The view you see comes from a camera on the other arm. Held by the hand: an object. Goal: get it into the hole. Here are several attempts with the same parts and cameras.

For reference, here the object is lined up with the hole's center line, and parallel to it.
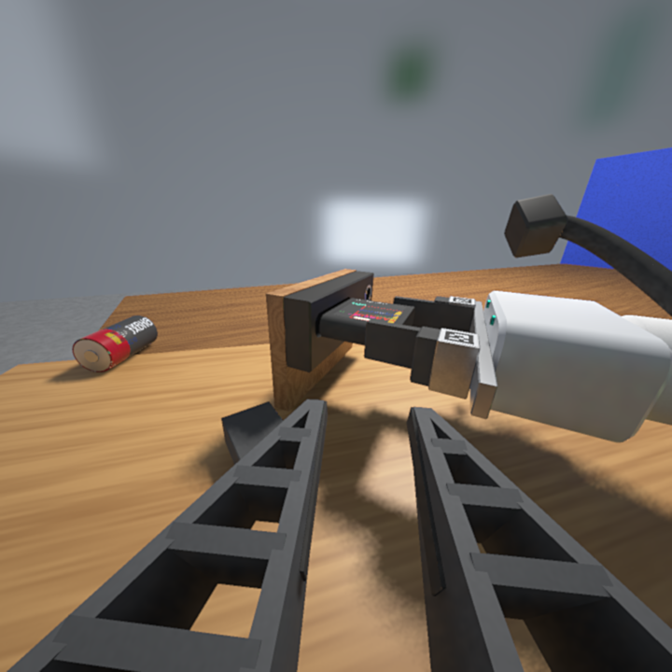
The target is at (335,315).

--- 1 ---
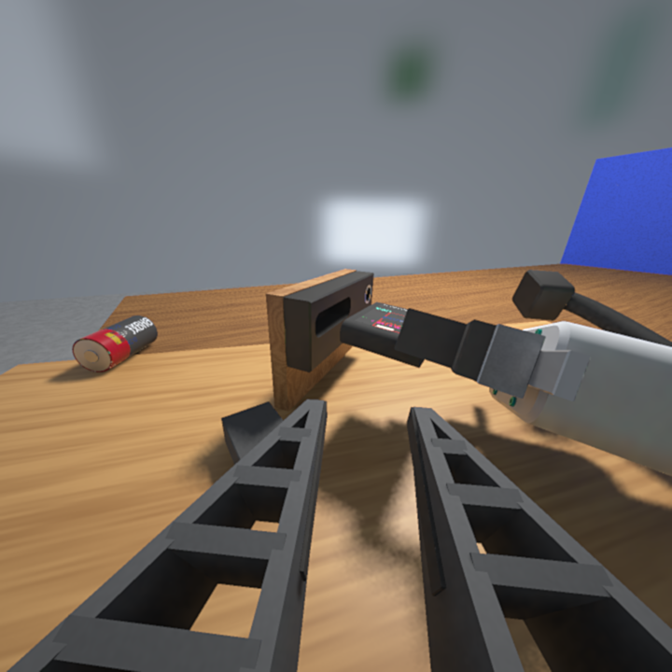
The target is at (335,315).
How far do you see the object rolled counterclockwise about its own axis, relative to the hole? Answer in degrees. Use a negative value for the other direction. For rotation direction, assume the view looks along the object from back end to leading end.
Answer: +0.8
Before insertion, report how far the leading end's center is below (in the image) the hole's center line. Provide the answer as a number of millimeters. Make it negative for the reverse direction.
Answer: +0.6
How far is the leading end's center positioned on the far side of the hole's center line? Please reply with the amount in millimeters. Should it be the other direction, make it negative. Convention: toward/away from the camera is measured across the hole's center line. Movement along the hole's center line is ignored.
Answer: -2.5

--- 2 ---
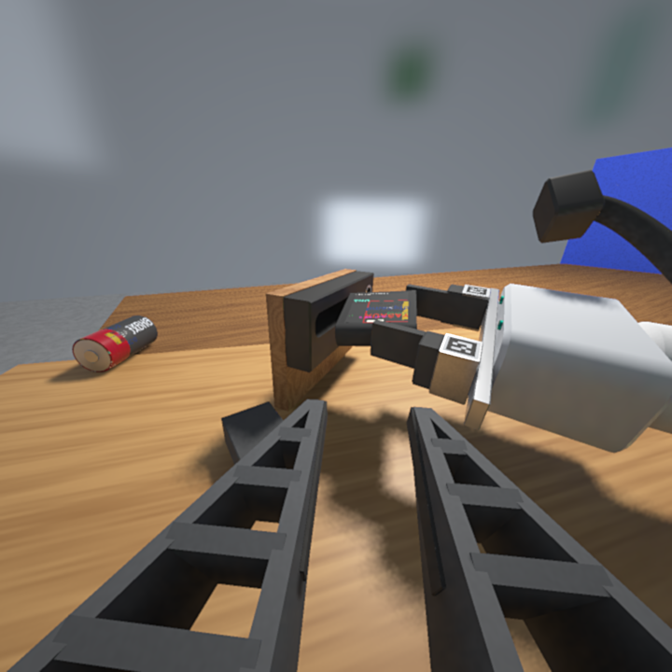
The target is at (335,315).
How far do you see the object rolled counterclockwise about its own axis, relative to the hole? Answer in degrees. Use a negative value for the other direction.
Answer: +12.1
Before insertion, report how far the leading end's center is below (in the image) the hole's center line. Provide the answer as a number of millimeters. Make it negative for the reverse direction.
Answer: +0.3
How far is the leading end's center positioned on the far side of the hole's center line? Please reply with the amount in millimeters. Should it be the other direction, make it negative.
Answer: -0.6

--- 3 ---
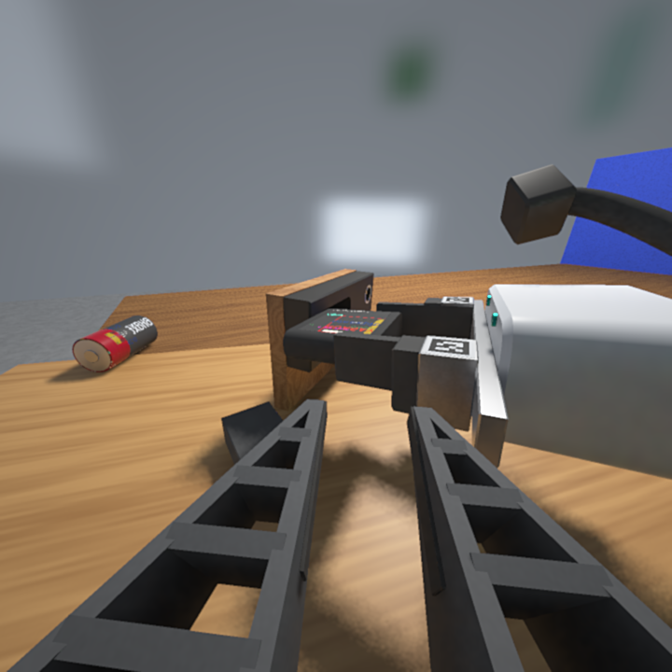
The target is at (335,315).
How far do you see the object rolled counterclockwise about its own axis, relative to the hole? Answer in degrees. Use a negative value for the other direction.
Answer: -0.9
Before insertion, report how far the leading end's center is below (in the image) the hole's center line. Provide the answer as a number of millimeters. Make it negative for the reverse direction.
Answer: +12.4
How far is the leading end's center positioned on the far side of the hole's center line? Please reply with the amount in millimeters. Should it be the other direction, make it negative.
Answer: -32.5

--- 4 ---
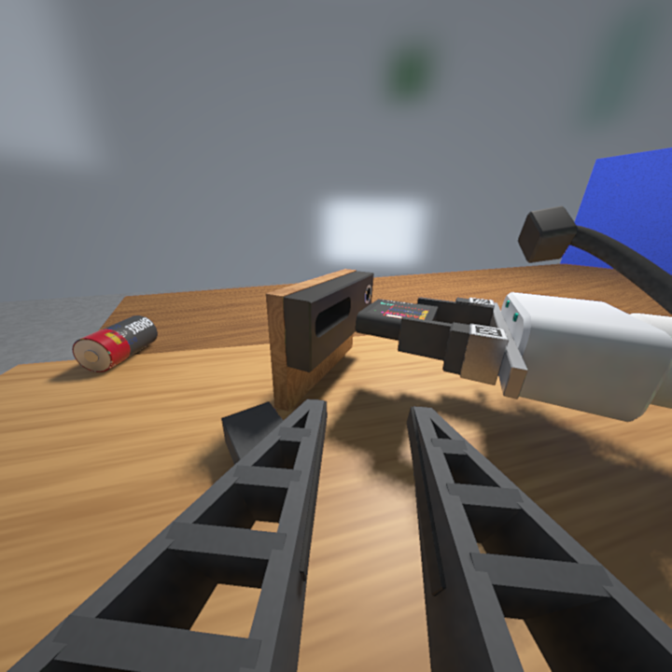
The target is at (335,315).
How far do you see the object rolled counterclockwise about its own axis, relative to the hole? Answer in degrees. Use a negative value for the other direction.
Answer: -1.0
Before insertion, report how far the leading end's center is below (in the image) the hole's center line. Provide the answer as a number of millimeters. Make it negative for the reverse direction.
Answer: -4.6
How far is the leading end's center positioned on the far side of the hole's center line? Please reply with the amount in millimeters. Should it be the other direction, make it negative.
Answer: +25.1

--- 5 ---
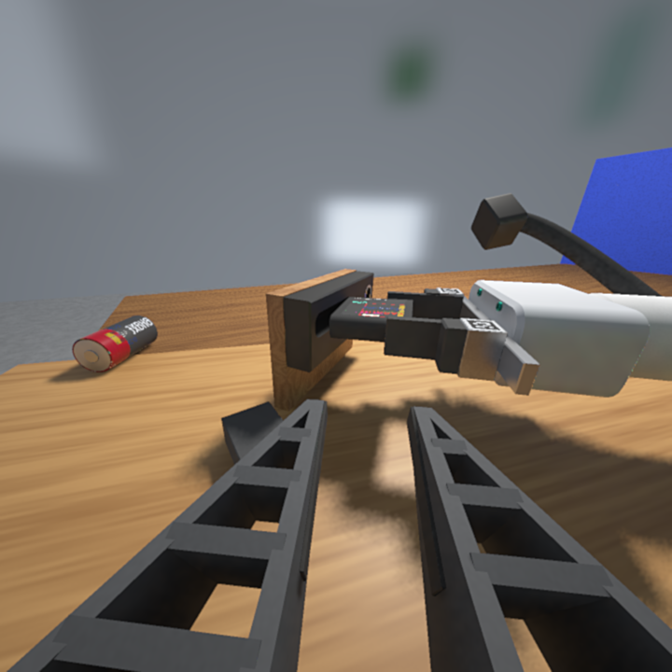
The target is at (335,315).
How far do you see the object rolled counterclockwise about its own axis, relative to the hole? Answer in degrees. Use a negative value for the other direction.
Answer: +0.3
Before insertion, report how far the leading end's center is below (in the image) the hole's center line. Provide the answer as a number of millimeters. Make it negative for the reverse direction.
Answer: -0.4
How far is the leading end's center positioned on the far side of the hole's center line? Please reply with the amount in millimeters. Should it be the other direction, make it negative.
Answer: -0.4

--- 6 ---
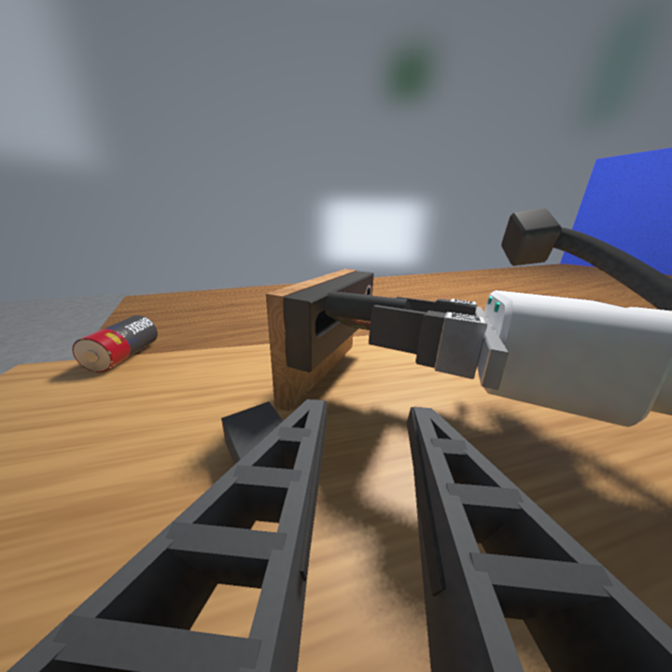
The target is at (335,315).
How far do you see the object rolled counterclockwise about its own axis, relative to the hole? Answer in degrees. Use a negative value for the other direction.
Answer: -28.5
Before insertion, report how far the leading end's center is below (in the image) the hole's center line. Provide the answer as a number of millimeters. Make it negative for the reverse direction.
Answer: -3.2
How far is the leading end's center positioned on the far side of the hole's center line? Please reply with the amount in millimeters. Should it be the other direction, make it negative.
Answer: +1.5
